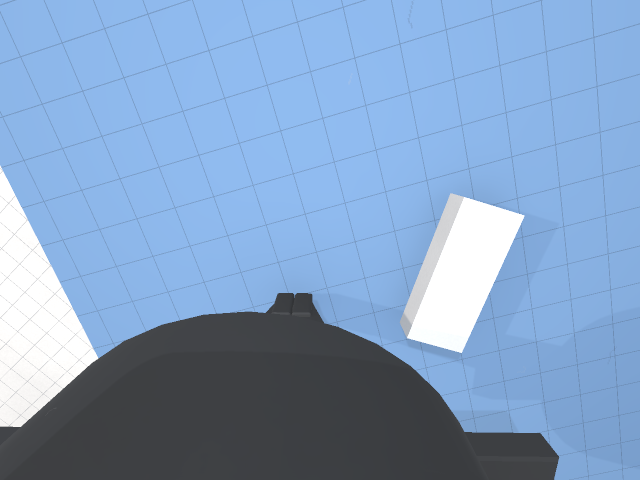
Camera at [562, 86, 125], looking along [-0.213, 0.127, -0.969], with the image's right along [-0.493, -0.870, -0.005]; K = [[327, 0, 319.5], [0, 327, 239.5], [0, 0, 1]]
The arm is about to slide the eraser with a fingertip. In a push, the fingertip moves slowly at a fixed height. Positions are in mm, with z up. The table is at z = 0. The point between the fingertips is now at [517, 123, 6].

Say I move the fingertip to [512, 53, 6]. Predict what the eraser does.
It slides, and turns clockwise by about 25° (seen from above).

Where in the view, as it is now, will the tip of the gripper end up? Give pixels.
[465, 230]

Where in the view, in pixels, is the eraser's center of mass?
[456, 274]

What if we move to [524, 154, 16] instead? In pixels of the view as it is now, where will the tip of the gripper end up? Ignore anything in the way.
[212, 340]
